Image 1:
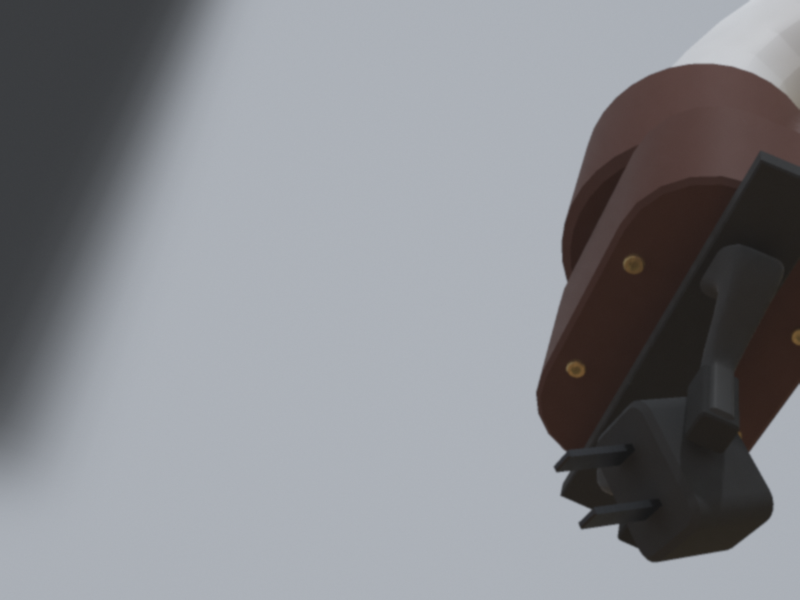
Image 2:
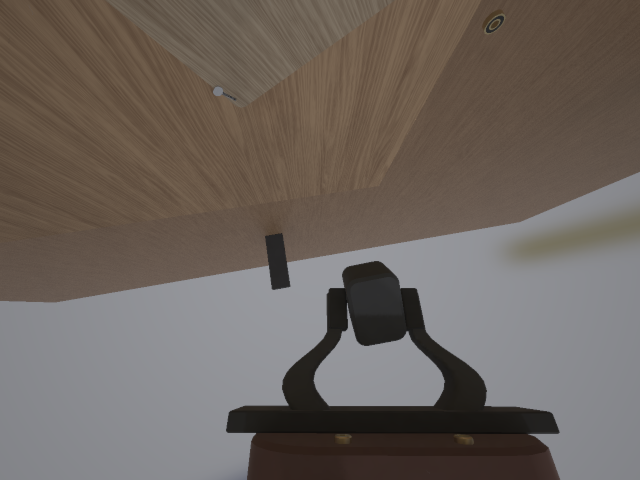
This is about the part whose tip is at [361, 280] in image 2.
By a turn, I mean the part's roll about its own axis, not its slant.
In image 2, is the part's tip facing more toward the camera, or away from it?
Away

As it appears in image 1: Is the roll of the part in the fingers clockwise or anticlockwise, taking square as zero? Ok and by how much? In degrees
Clockwise, 11 deg

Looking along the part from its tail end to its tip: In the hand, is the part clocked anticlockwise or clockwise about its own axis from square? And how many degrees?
Anticlockwise, 11 deg

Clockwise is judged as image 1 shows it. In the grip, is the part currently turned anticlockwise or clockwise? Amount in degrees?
Clockwise, 11 deg

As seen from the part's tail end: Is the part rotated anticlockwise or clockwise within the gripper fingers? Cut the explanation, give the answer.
Anticlockwise
